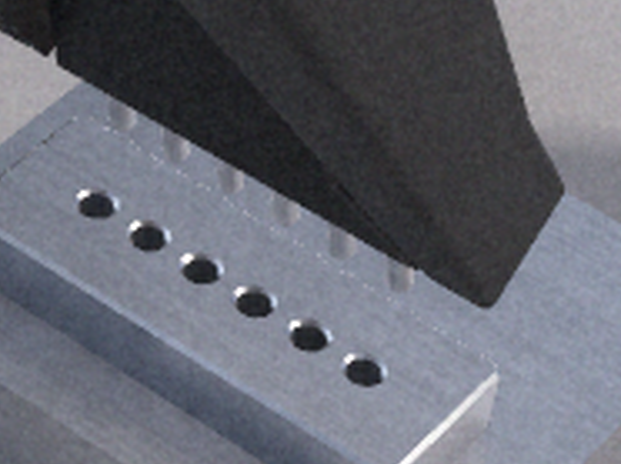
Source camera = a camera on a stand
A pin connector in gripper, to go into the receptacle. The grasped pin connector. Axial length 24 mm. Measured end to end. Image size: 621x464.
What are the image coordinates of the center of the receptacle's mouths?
(227, 285)
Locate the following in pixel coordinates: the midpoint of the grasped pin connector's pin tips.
(258, 199)
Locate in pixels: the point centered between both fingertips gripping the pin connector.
(259, 96)
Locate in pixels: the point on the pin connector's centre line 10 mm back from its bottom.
(252, 116)
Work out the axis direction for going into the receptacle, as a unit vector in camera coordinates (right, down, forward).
[-0.08, 0.73, 0.68]
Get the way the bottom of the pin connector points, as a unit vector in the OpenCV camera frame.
[0.10, 0.61, 0.79]
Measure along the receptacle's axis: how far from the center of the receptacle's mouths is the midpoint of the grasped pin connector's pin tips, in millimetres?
10.0 mm
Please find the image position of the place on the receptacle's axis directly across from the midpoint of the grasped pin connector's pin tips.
(243, 190)
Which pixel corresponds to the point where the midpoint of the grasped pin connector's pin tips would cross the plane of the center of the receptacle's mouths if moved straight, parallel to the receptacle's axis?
(242, 294)
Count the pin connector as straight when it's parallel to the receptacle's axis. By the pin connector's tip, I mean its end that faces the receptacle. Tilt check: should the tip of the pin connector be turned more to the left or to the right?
left
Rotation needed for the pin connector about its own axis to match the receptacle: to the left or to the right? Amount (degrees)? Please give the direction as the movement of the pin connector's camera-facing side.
0 degrees
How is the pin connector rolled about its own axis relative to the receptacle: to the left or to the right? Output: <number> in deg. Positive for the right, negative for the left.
0
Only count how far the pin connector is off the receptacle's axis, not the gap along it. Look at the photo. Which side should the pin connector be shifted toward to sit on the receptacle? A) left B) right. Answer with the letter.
A
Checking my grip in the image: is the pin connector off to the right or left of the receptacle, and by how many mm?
Right, 1.2 mm
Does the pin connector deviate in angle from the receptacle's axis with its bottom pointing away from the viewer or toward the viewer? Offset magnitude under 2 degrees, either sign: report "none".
away
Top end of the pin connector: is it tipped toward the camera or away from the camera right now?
toward
